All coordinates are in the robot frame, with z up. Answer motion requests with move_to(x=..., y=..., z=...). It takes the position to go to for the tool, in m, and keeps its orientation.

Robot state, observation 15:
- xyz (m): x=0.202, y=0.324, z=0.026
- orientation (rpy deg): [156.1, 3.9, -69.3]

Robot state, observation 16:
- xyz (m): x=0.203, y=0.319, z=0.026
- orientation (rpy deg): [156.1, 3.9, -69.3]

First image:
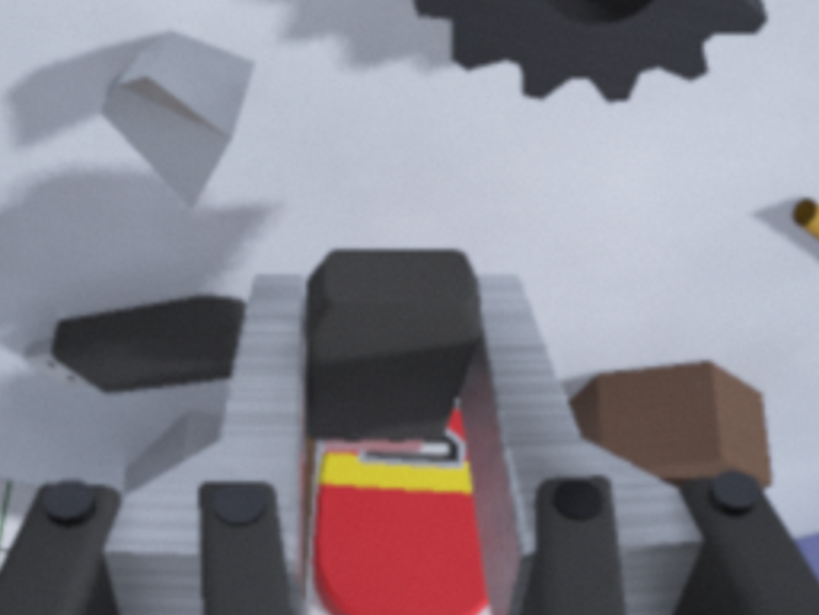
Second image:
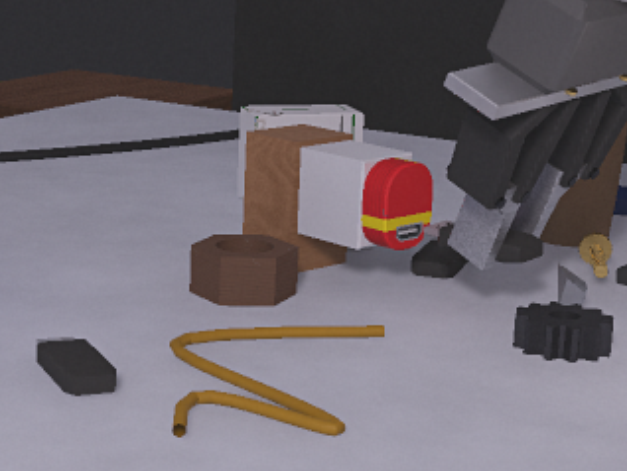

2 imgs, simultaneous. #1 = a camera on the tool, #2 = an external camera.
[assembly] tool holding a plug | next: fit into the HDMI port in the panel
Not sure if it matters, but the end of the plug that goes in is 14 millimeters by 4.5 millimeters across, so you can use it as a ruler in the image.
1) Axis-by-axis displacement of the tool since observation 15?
x=0.001, y=-0.005, z=0.000
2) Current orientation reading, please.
[156.1, 3.9, -69.3]
